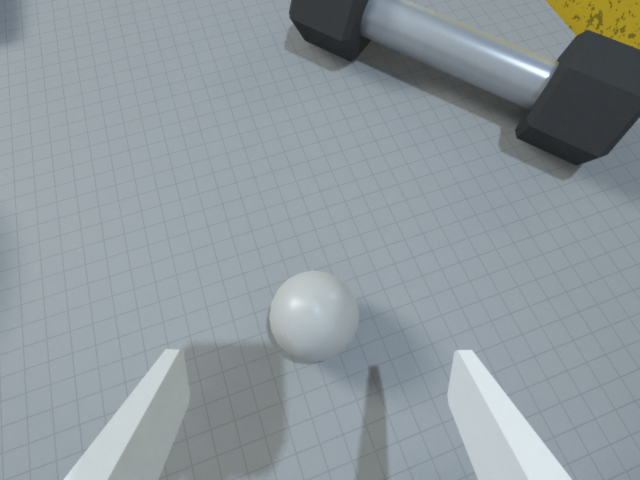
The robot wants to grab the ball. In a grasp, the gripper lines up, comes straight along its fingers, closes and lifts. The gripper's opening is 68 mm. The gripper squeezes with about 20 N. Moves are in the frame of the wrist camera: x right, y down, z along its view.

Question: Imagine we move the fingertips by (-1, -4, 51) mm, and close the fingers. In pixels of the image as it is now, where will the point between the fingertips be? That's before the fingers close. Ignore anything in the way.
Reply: (315, 318)

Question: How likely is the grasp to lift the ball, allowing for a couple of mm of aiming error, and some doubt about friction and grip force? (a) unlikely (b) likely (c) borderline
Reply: b

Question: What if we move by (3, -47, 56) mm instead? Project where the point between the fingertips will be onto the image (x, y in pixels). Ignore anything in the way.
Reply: (326, 208)

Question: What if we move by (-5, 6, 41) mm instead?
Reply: (305, 349)

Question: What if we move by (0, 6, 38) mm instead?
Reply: (319, 353)

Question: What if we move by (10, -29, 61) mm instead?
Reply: (342, 253)
